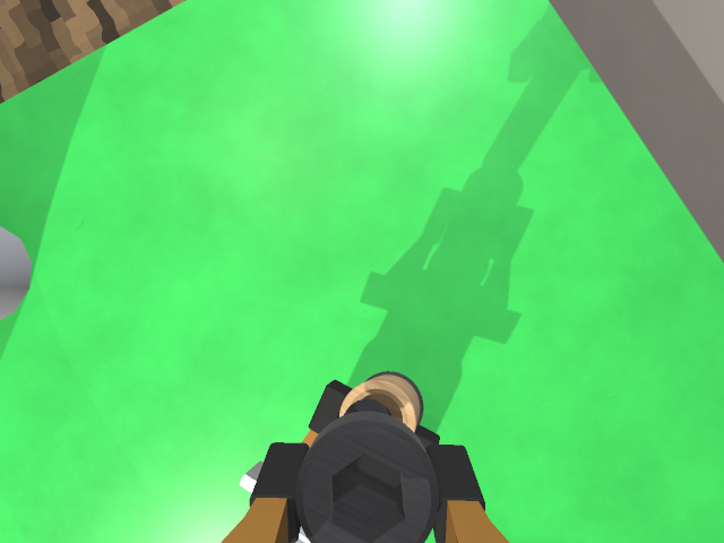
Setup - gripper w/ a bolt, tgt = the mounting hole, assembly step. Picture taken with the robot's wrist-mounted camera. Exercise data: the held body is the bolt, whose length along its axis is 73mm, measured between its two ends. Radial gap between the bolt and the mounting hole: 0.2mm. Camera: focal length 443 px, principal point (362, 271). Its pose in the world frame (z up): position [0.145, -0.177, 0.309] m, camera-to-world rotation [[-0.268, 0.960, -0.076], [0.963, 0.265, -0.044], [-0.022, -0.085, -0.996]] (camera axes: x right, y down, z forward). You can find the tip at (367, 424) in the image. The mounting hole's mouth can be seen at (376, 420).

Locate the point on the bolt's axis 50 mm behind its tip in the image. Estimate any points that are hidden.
(367, 465)
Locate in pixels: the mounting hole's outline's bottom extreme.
(377, 447)
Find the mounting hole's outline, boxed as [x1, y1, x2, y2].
[351, 394, 402, 447]
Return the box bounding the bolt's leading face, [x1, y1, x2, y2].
[343, 400, 391, 450]
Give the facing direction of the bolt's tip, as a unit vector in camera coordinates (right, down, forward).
[0.01, 0.13, 0.99]
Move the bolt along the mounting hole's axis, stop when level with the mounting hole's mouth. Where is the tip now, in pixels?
(371, 420)
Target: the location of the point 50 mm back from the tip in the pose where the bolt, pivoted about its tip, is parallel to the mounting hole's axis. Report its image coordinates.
(338, 455)
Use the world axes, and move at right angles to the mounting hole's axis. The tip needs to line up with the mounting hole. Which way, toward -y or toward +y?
+y
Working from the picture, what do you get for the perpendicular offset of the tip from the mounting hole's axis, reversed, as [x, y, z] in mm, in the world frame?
[-0.7, 2.0, 0.3]
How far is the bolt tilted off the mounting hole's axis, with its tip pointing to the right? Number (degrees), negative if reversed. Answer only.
-9
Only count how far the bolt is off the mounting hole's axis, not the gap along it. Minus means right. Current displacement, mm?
2 mm
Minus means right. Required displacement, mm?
-2 mm
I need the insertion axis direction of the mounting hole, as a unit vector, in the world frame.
[0.05, 0.16, -0.99]
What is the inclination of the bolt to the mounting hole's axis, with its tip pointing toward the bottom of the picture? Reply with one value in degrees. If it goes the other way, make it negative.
-3
